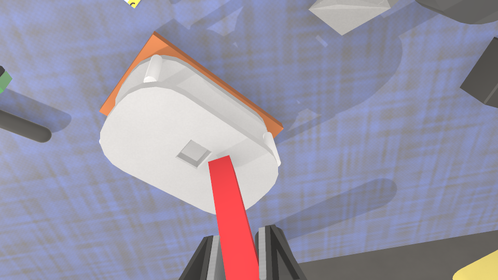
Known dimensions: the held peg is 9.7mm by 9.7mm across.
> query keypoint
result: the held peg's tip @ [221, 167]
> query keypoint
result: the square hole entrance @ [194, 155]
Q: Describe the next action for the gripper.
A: Swing the held peg's back end 4 degrees to the left and 5 degrees away from the viewer, pivoting on its tip. Turn it 35 degrees anticlockwise, as seen from its back end. Shift the held peg 12 mm to the left and 6 mm toward the viewer. Then push it straight in.
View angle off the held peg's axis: 34 degrees
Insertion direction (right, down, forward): [-0.12, -0.56, 0.82]
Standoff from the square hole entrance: 2 mm
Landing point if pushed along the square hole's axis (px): [221, 164]
